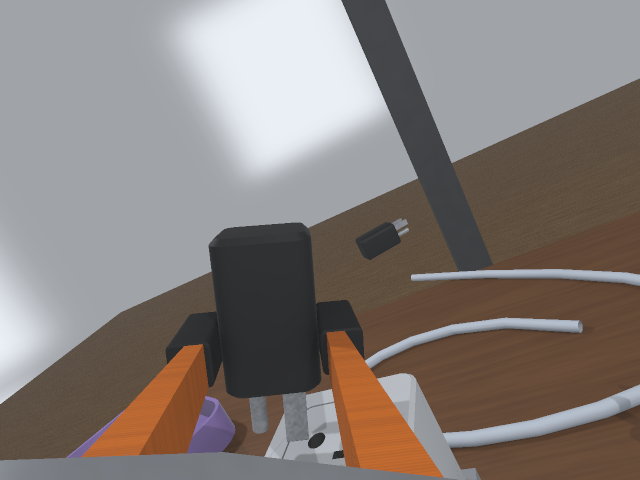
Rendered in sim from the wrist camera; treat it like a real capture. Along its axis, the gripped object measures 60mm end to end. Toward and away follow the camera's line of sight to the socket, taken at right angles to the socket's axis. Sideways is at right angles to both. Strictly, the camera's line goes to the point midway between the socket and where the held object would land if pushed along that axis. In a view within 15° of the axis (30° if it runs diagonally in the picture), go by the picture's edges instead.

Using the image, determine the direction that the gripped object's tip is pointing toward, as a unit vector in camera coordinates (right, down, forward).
[0.07, 0.98, 0.18]
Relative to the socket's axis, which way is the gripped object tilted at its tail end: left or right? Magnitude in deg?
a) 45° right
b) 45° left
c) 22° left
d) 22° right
d
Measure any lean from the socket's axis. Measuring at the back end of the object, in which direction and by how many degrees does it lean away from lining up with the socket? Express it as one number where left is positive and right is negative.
-22°
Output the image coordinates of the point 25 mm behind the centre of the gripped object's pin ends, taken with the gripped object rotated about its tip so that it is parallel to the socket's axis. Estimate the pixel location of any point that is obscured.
(239, 360)
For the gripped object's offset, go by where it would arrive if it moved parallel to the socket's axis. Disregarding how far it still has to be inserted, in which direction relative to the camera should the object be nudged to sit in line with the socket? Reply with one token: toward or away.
toward
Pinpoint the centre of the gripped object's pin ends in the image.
(280, 427)
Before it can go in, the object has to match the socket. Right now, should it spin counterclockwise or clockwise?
clockwise
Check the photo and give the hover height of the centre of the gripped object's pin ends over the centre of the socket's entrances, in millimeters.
8
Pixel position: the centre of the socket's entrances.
(333, 437)
